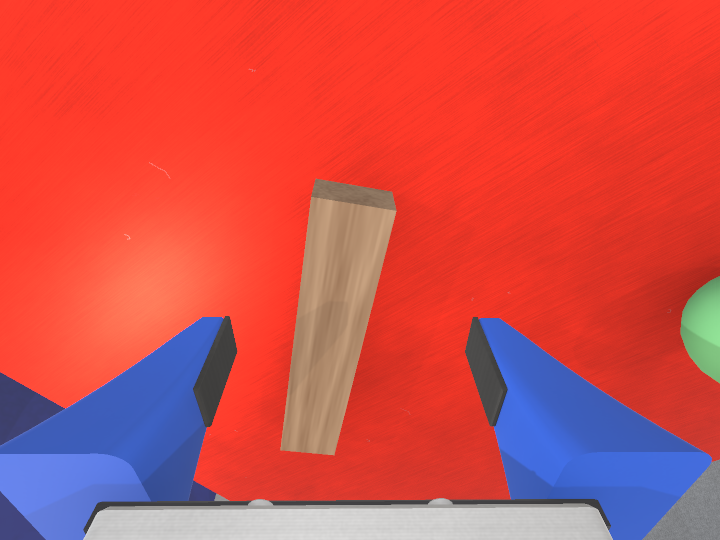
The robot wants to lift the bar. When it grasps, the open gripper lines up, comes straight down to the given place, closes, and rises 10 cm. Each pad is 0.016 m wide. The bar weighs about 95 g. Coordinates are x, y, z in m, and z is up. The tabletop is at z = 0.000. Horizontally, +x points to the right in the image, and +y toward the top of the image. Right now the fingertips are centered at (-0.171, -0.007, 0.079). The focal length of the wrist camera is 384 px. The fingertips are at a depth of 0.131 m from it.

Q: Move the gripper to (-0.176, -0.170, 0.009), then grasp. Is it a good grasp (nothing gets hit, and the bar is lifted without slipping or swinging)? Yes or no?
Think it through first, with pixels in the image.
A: Open fingertips: (291, 436) and (402, 436)
Their height above the table: 0.009 m
Way in: a finger hits the bar at (287, 448).
Answer: No
